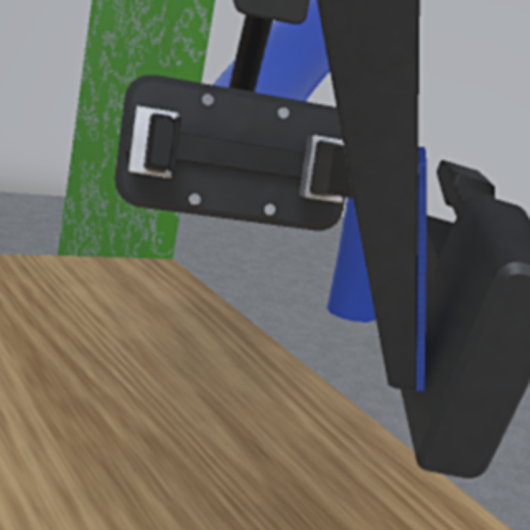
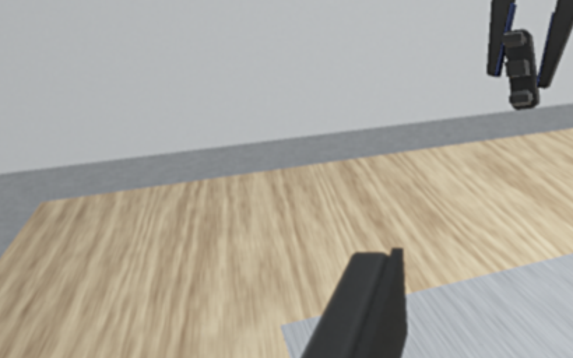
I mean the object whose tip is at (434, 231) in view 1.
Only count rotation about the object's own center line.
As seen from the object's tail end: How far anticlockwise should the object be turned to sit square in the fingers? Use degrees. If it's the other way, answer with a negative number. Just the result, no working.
20
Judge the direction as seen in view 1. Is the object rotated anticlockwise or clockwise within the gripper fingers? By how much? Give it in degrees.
20° clockwise
